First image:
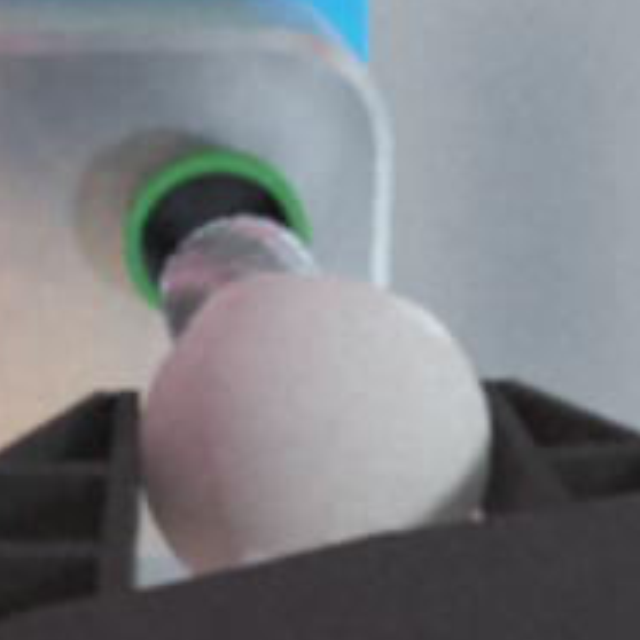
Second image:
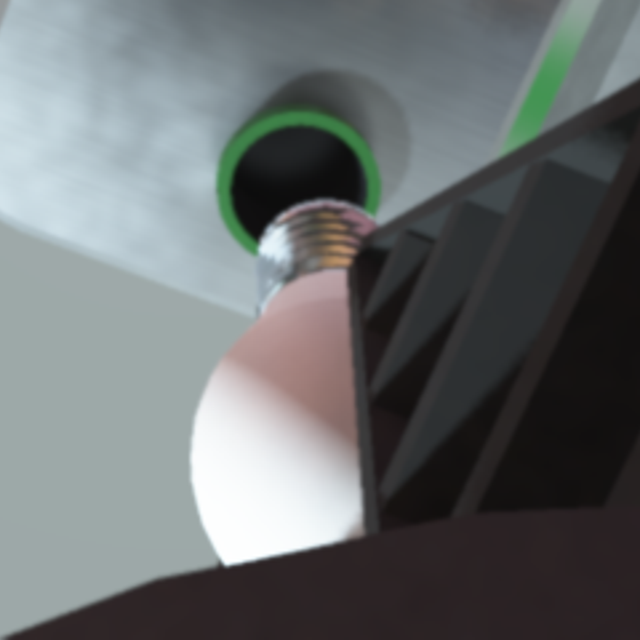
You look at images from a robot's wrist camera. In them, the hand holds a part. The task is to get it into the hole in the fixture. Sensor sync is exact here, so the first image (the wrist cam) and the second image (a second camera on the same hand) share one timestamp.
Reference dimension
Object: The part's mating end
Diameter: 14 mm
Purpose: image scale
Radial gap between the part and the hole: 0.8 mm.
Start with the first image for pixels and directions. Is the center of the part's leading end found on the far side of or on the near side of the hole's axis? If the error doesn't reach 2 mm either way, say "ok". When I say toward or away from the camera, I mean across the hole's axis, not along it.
ok

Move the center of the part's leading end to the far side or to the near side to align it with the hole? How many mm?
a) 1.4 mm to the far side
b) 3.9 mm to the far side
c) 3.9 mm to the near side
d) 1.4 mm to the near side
a

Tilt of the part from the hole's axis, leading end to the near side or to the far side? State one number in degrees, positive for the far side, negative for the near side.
-1.4

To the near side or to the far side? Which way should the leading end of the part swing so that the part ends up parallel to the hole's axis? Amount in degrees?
1.4 degrees to the far side

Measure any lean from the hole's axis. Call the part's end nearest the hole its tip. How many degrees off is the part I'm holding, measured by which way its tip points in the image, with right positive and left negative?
-5.8°

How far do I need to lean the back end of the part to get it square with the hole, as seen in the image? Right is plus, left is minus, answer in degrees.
-5.8°
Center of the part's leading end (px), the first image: (237, 289)
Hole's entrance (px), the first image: (216, 245)
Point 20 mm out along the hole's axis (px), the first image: (230, 324)
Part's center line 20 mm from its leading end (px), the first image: (285, 389)
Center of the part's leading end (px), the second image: (325, 261)
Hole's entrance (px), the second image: (298, 191)
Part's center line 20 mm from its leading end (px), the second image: (341, 383)
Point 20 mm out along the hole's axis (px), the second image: (318, 265)
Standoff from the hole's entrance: 15.9 mm
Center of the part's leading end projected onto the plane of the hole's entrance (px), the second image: (308, 202)
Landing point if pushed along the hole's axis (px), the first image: (225, 230)

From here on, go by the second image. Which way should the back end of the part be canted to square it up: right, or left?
It should be canted right.

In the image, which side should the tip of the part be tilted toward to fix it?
Left

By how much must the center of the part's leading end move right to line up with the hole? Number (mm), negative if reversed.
-0.7

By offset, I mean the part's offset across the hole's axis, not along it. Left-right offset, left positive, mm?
-0.7 mm
